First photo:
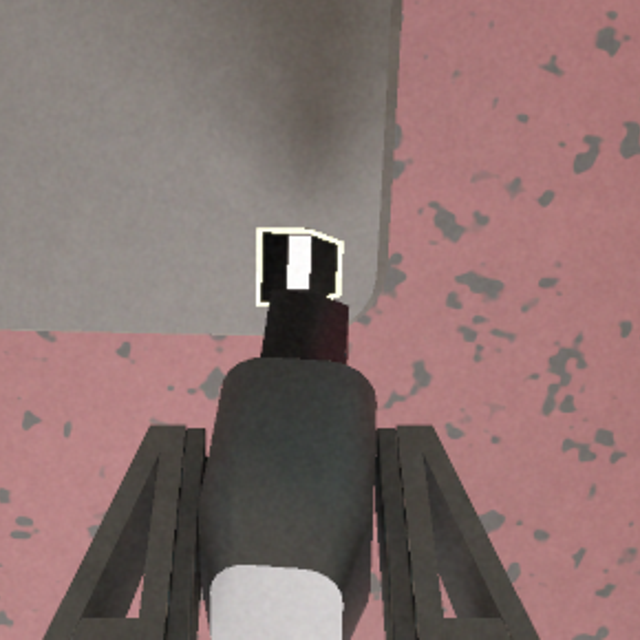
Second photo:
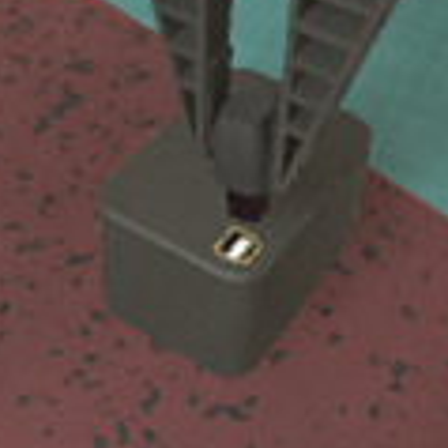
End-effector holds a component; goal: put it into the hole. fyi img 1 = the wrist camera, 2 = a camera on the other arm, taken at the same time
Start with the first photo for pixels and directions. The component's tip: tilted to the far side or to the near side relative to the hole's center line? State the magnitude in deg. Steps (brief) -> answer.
If it were straight, the component would be seen about 40° from end-on
It's seen about 40° from end-on
Its back end leans 40 - 40 = 0°
=> 0°
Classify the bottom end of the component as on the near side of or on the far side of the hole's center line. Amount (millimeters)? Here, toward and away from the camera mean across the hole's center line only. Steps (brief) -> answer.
The first photo: tip at x=310, y=326, hole at x=299, y=267
The second photo: tip at x=250, y=210, hole at x=239, y=246
Let g be the gap along the axis, d the offset away from the first photo's camera, and s the offset to the right in the first photo
s ≈ 1.0 mm
In the first photo it looks 5.2 mm out along the axis: 0.61 g + 0.8 d = 5.2
In the second photo it looks 8.3 mm out along the axis: 0.65 g - 0.69 d - 0.33 s = 8.3
Solving: g = 11.2 mm, d = -2.0 mm
=> near side, 2.0 mm
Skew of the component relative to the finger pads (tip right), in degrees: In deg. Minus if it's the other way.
+5
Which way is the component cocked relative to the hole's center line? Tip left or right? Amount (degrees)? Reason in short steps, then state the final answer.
Tip at x=310, y=326
30 mm back along its center line: x=277, y=612
If it were straight, that would be at x=315, y=611
The difference has a component of 38.3 px left
At about 13.83 px/mm, that's 38.3 / 13.83 = 2.8 mm
Its back end leans asin(2.8 / 30) = 5° that way, so its tip points right
=> right, 5°
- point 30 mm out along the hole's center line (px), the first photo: x=301, y=507
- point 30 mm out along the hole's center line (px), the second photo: x=247, y=156
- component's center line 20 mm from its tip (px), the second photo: x=248, y=145
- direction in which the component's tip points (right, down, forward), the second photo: [0.04, 0.72, 0.69]
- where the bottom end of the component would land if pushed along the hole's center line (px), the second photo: x=246, y=242
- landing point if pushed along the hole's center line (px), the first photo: x=308, y=250
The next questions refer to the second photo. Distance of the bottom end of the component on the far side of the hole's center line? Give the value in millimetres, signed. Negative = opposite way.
+1.4
